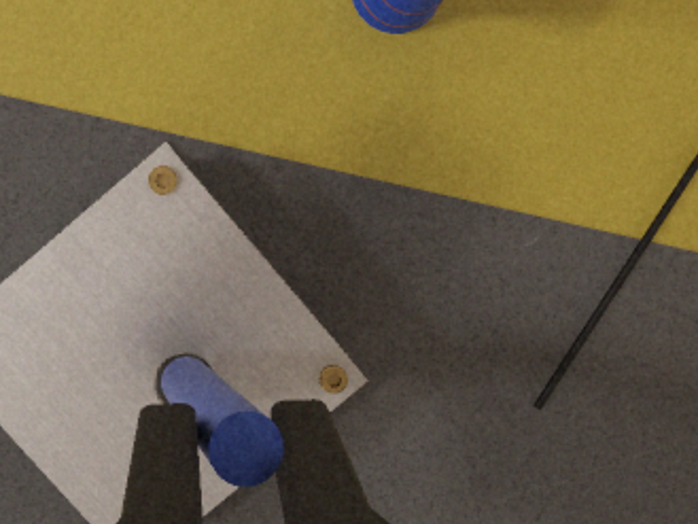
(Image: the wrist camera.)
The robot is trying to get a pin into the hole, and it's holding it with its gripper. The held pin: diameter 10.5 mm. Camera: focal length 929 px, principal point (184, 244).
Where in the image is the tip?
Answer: (186, 382)
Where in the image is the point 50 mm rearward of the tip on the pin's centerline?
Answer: (228, 428)
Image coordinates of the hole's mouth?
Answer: (185, 383)
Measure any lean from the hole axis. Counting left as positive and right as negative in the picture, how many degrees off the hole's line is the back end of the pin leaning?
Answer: -7°
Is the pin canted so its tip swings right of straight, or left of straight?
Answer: Left
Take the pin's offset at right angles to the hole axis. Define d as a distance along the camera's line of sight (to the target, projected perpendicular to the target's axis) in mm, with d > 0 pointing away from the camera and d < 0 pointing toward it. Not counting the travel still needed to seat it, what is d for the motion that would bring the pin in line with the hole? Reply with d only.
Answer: 2.7
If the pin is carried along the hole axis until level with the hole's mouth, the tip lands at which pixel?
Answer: (185, 371)
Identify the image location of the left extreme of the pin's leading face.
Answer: (161, 384)
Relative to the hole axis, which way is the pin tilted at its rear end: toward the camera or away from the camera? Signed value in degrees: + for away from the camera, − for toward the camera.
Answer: -7
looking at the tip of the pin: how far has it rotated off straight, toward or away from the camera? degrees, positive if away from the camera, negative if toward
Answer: +7°
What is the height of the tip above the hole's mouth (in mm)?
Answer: 8.3 mm
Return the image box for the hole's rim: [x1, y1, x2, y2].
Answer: [155, 354, 216, 413]
